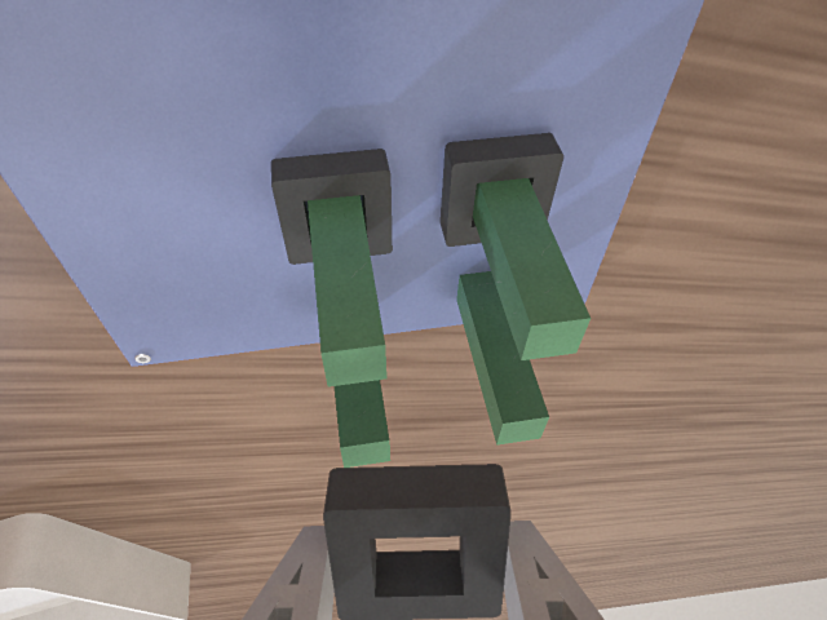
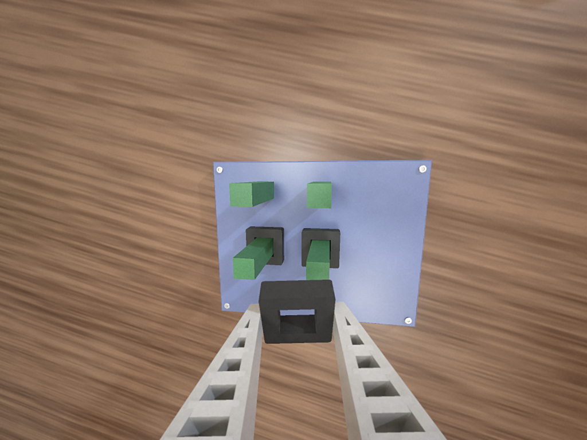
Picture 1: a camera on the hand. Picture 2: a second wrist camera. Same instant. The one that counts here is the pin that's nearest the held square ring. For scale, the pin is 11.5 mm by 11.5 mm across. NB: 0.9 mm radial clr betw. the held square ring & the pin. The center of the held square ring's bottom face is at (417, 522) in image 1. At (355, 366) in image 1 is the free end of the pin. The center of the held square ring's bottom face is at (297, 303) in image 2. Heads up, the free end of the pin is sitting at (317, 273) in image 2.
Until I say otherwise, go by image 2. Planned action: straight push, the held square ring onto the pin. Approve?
Not yet. Tilt the held square ring's rear end 11° left and 20° closer to the camera, pivoting on its leading end. Move the held square ring 6.3 mm right and 1.0 mm closer to the camera. Then slide it straight on.
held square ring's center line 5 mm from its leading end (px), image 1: (417, 550)
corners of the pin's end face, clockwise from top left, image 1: (320, 353), (385, 344), (387, 378), (327, 386)
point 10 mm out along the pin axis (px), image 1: (361, 414)
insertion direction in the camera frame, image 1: [-0.16, -0.79, 0.60]
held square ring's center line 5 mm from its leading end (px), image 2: (297, 314)
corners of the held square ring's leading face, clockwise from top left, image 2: (260, 280), (332, 278), (328, 323), (266, 325)
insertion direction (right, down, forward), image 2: [0.15, -0.18, 0.97]
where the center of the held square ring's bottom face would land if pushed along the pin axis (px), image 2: (304, 272)
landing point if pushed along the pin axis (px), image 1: (389, 362)

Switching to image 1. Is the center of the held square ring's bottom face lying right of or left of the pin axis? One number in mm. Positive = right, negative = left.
+6.4

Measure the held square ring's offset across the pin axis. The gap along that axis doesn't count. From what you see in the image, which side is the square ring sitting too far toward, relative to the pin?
The right
